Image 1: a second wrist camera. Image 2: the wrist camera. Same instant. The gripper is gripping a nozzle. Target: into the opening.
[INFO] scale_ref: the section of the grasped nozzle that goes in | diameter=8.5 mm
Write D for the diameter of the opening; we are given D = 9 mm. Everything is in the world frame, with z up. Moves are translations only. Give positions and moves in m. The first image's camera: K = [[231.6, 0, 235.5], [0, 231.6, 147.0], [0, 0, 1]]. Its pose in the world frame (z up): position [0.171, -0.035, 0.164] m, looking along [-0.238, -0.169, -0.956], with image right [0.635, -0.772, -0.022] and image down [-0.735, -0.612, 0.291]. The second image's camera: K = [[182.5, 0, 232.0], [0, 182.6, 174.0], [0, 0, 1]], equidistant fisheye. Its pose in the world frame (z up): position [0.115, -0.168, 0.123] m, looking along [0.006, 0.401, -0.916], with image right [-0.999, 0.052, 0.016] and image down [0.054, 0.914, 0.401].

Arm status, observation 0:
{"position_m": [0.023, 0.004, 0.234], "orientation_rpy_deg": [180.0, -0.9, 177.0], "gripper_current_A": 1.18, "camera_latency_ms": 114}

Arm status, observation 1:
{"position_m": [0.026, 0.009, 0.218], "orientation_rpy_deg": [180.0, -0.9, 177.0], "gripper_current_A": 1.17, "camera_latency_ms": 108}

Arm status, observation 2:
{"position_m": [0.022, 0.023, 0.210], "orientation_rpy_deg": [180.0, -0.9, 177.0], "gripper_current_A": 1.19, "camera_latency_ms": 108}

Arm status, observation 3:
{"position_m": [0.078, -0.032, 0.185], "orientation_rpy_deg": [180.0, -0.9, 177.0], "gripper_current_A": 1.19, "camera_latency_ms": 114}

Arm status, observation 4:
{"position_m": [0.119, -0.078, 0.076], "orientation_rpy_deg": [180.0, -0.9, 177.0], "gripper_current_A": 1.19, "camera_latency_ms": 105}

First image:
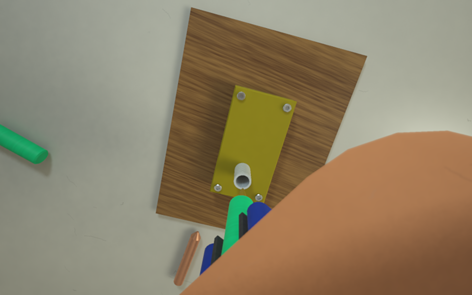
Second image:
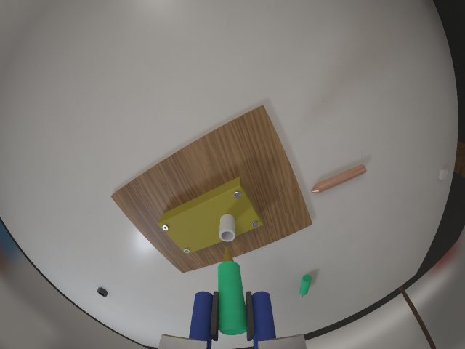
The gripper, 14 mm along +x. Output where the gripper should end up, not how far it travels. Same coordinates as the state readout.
[0.133, -0.078, 0.076]

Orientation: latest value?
[180.0, -0.9, 177.0]
